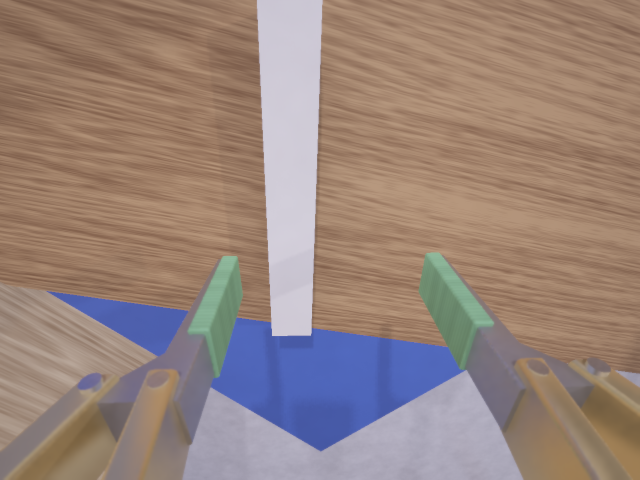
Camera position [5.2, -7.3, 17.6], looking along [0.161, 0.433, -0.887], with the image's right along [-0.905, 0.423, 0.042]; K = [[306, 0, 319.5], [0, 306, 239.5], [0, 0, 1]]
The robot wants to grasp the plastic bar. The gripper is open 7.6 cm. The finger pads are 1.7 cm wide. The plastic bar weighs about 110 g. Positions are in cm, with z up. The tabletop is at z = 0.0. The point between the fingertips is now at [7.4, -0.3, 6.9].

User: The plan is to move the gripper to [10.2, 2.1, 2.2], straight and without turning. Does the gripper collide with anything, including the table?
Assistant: No.

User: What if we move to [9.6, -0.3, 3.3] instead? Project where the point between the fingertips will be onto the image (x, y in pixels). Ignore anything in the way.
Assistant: [289, 252]

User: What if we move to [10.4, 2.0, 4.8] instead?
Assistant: [294, 306]
